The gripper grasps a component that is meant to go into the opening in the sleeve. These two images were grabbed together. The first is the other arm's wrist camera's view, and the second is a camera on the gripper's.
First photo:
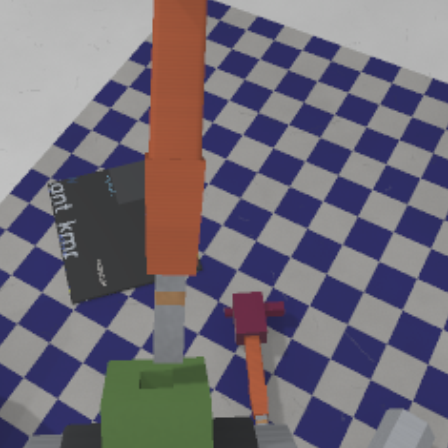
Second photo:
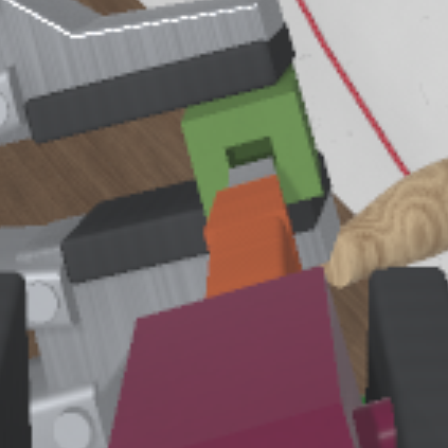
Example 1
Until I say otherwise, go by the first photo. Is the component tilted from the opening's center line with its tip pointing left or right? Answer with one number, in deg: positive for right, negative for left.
-4.0
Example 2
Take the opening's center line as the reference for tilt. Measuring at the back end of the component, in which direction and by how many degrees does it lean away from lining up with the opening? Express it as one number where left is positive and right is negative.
-4.0°
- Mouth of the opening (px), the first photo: (156, 379)
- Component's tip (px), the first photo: (167, 355)
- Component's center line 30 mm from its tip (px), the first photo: (176, 82)
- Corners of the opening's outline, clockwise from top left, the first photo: (140, 371), (172, 369), (173, 387), (138, 389)
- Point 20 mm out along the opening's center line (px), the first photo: (149, 199)
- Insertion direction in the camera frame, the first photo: [0.04, 1.00, 0.08]
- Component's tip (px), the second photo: (254, 176)
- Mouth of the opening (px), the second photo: (251, 158)
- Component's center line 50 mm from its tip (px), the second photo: (253, 409)
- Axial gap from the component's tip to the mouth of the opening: 2.6 mm
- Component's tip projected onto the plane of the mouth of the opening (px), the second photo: (254, 170)
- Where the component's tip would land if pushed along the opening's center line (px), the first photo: (168, 378)
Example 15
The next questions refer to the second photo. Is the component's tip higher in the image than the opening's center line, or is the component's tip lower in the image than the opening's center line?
Lower
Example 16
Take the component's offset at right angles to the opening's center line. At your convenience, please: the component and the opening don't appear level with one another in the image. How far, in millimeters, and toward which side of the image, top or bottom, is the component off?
Toward the bottom, 1.3 mm
